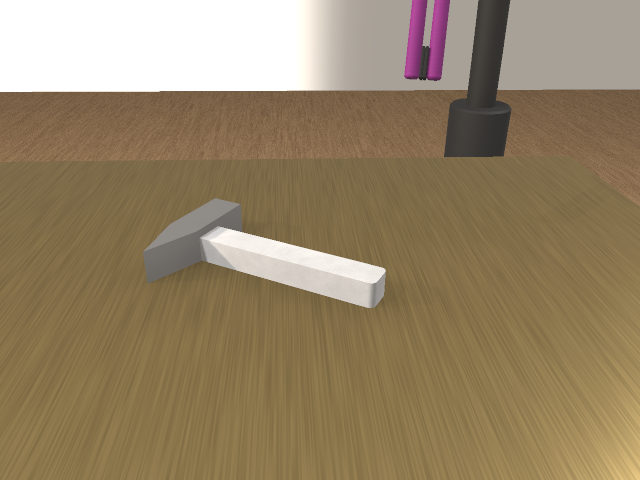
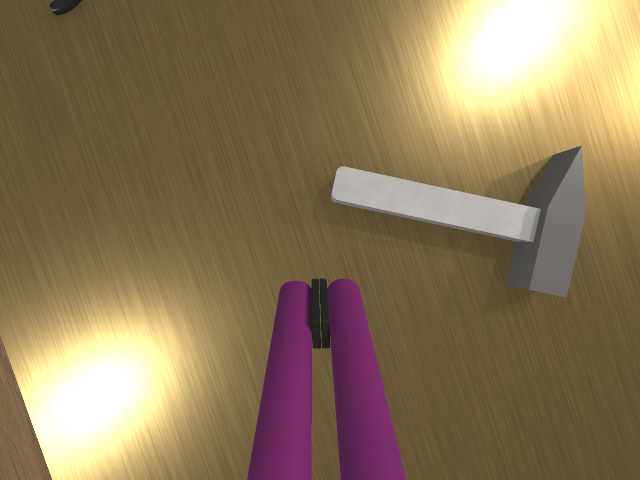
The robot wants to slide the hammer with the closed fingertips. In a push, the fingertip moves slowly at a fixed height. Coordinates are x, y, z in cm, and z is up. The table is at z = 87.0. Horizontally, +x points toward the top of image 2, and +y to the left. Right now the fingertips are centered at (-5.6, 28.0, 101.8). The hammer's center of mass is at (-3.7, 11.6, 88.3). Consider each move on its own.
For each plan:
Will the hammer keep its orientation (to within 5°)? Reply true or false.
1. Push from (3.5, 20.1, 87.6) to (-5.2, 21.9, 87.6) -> false
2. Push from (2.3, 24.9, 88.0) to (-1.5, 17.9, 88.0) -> false
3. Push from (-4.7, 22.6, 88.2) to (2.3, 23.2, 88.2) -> false
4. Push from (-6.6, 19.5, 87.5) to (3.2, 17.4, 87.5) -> false
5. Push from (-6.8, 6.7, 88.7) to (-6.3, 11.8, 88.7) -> false
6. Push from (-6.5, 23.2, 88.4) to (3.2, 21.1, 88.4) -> false
